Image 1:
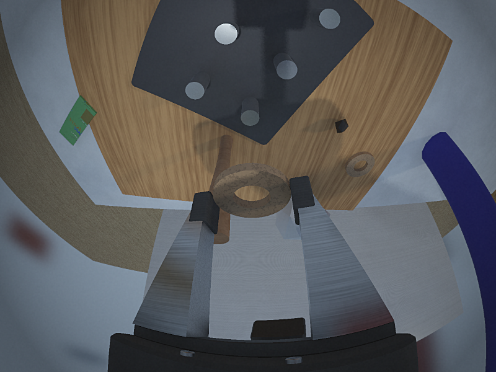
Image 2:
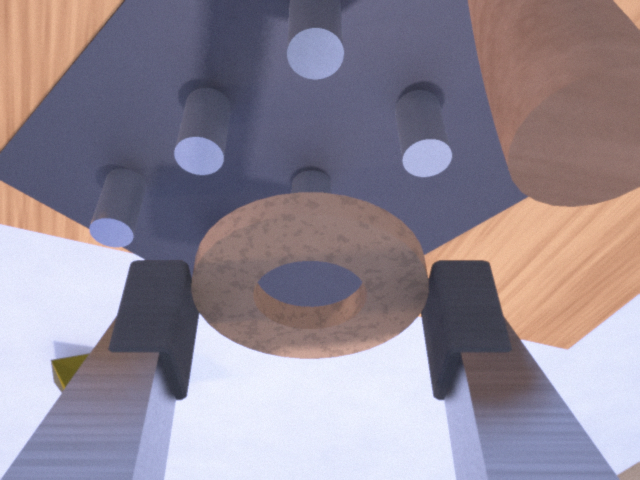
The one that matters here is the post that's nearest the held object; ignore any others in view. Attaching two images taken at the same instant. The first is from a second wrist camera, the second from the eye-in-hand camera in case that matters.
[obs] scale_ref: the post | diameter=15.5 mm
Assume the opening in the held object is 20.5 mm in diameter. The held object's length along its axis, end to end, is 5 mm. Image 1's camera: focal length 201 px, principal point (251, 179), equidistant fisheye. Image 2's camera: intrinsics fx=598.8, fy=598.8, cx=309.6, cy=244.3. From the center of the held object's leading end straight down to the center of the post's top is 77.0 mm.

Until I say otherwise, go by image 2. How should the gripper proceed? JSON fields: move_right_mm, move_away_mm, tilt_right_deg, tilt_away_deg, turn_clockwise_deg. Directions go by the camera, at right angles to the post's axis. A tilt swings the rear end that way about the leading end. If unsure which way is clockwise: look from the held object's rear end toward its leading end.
{"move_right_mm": 1.5, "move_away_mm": 0.2, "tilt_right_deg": 0, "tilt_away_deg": 0, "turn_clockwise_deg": 0}
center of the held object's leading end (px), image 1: (251, 190)
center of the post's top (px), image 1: (250, 118)
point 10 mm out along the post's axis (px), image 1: (250, 124)
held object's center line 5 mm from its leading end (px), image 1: (251, 197)
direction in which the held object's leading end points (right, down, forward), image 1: [0.00, -0.75, 0.67]
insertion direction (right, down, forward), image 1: [0.00, -0.75, 0.67]
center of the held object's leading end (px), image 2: (310, 274)
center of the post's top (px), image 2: (315, 54)
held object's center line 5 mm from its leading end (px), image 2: (310, 296)
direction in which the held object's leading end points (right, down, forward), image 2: [0.00, -0.75, 0.67]
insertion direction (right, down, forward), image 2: [0.00, -0.75, 0.67]
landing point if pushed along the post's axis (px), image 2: (310, 53)
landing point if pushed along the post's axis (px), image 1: (251, 118)
